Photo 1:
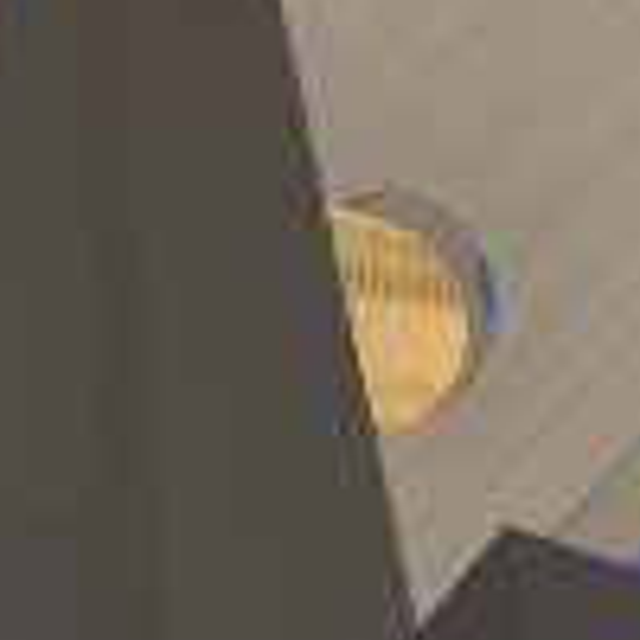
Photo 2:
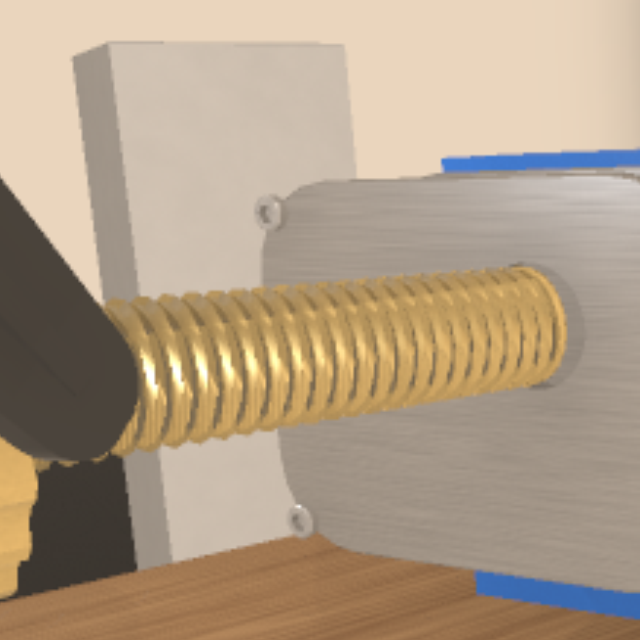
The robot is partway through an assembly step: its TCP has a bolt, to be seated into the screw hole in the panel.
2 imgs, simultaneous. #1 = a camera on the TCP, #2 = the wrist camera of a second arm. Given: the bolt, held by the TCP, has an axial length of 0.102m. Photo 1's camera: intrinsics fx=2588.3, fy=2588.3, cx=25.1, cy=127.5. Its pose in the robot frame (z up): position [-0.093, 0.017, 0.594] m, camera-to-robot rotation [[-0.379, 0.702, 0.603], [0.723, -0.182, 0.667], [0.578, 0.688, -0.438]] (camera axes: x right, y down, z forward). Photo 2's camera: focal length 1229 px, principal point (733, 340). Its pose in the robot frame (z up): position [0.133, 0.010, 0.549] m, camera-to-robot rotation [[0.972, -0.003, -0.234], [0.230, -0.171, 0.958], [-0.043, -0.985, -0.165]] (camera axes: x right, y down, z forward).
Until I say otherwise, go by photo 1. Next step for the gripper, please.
Swing the bolt's tail end 7° toward the bottom of the picture and 14° to the far side, pivoting on its tip. Move the bolt 2.0 mm toward the top of the picture and 1.3 mm to the near side. Then guide it straight in.
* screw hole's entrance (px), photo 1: (393, 304)
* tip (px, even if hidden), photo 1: (367, 329)
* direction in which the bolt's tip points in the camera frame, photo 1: [0.43, 0.14, 0.89]
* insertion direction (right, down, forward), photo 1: [0.62, -0.02, 0.78]
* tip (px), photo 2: (530, 325)
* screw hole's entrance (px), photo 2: (531, 326)
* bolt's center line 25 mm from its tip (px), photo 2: (399, 341)
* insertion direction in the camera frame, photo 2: [0.44, -0.17, 0.88]
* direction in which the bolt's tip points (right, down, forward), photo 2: [0.67, -0.11, 0.74]
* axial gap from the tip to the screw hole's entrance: 3.2 mm
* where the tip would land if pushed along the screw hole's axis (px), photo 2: (541, 322)
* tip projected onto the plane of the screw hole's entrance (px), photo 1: (384, 327)
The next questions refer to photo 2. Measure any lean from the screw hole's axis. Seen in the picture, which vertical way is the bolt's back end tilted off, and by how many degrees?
Up, 6°
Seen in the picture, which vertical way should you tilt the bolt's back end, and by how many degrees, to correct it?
Down, 6°
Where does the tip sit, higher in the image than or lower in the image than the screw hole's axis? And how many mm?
0.3 mm higher
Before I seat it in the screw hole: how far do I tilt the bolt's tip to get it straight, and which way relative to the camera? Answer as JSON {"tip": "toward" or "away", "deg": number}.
{"tip": "away", "deg": 14}
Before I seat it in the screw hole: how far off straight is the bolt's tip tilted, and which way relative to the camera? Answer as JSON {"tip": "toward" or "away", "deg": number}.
{"tip": "toward", "deg": 14}
